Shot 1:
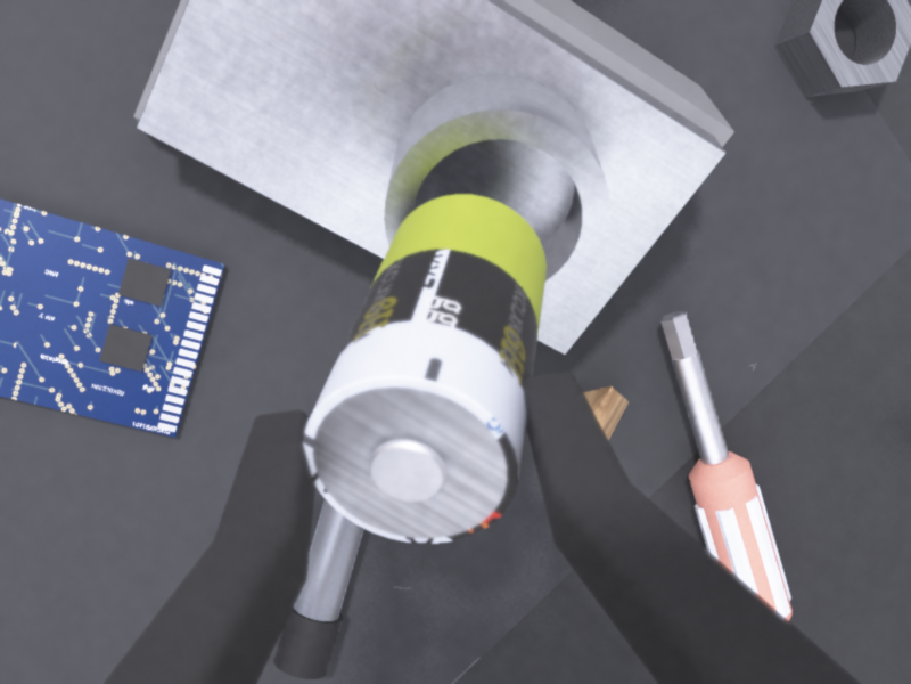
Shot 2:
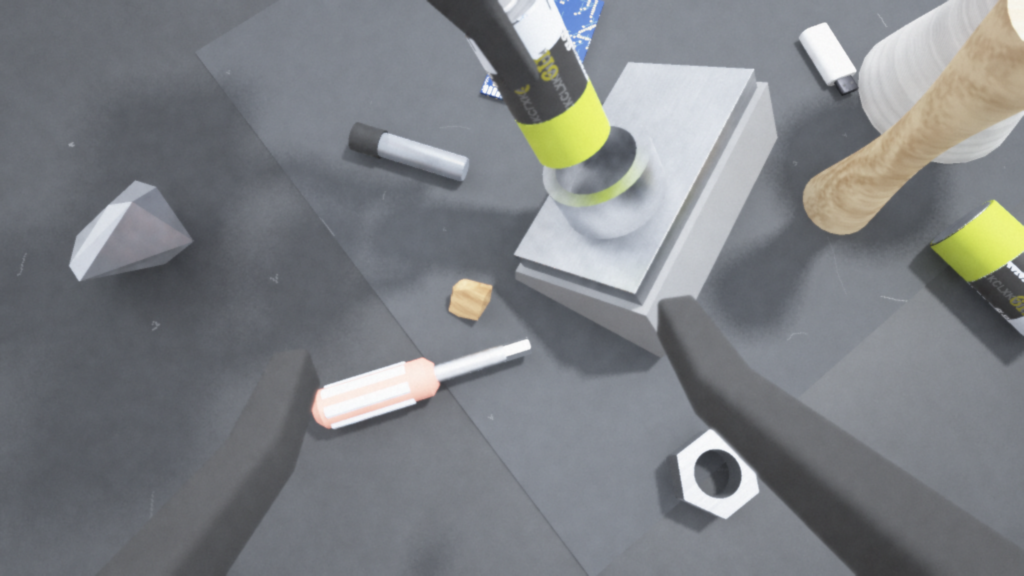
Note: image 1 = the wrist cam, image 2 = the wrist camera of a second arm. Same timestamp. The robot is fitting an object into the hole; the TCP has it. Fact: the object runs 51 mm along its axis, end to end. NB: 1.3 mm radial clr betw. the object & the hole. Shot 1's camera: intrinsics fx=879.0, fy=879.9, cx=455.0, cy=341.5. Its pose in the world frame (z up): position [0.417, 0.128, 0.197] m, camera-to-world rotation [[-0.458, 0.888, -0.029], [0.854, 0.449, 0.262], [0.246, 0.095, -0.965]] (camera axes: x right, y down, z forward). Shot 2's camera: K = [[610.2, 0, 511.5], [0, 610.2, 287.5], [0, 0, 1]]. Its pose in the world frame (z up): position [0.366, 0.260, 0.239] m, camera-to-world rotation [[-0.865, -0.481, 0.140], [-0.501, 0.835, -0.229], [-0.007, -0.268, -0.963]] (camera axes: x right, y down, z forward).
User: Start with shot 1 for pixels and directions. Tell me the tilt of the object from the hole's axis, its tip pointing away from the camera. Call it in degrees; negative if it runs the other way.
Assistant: -1
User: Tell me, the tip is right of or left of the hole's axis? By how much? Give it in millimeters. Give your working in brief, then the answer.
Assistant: Tip at (467,266), hole at (497,221)
Gap along the axis ≈ 6.2 mm
Pushed straight in, it lands at (468,249)
Its miss has a component of 29.9 px left
Scale that way ≈ 5.9 px/mm
Offset = 29.9 / 5.9 = 5.1 mm
Answer: 5.1 mm left
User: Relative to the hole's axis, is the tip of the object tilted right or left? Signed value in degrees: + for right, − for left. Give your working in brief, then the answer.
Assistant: Tip at (467,266)
50 mm back along its center line: (408,467)
If it were straight, that would be at (465,463)
The difference has a component of 57.5 px left
At about 8.48 px/mm, that's 57.5 / 8.48 = 6.8 mm
Its tail end leans asin(6.8 / 50) = 8° that way, so its tip points right
Answer: 8
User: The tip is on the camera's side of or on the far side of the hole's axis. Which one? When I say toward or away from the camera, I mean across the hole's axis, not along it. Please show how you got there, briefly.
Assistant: Shot 1: tip at (467,266), hole at (497,221)
Shot 2: tip at (573,141), hole at (594,159)
Let g be the gap along the axis, d the offset away from shot 1's camera, and s the offset to the right in shot 1
s ≈ -5.1 mm
In shot 1 it looks 7.0 mm out along the axis: 0.42 g + 0.91 d + 0.04 s = 7.0
In shot 2 it looks 8.9 mm out along the axis: 0.71 g + 0.21 d - 0.67 s = 8.9
Solving: g = 6.2 mm, d = 5.0 mm
Answer: far side
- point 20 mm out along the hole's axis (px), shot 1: (500,278)
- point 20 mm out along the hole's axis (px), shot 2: (572,118)
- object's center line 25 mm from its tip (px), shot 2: (541,80)
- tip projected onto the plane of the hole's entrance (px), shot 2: (580,152)
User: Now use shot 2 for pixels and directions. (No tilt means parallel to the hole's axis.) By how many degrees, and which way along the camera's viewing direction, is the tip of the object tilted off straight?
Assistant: 8° toward the camera
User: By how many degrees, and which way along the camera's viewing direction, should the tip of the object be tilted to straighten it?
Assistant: 8° away from the camera
